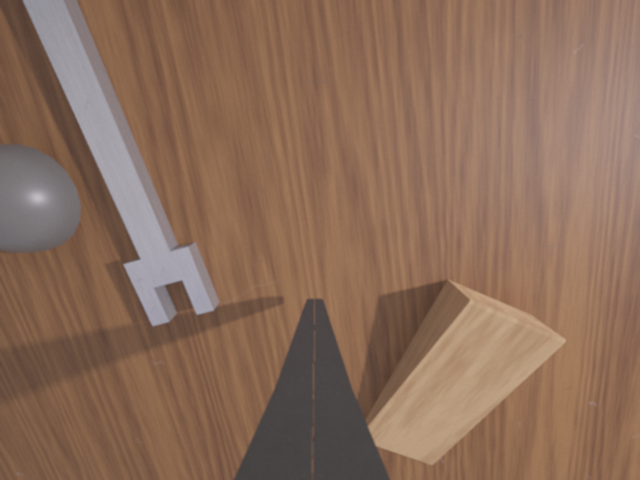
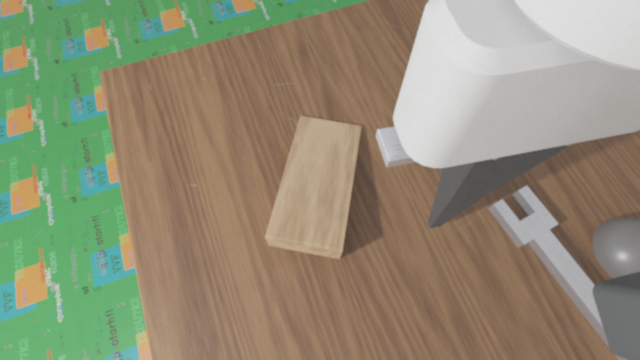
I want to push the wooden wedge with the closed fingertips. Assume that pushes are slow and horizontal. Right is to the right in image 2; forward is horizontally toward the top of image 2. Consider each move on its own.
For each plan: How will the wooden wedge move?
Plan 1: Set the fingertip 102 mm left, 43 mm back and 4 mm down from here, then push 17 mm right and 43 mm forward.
It slides, and turns counterclockwise by about 10° (seen from above).
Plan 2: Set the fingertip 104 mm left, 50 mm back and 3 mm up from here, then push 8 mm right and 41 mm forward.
It slides along with almost no turn.
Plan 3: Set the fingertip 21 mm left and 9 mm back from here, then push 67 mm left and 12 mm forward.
It slides, and turns clockwise by about 20° (seen from above).
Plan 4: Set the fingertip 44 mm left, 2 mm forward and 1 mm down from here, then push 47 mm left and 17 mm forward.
It slides, and turns clockwise by about 15° (seen from above).
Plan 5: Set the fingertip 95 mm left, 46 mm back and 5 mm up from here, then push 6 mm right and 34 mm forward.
It slides along with almost no turn.
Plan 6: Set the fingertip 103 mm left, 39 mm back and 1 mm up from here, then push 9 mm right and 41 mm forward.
It slides along with almost no turn.
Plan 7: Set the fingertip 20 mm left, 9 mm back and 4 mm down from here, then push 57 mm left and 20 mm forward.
It slides, and turns clockwise by about 10° (seen from above).
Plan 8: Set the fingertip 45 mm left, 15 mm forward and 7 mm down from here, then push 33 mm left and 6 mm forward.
It slides along with almost no turn.
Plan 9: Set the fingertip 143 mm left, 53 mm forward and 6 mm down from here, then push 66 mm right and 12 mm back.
It slides, and turns clockwise by about 35° (seen from above).
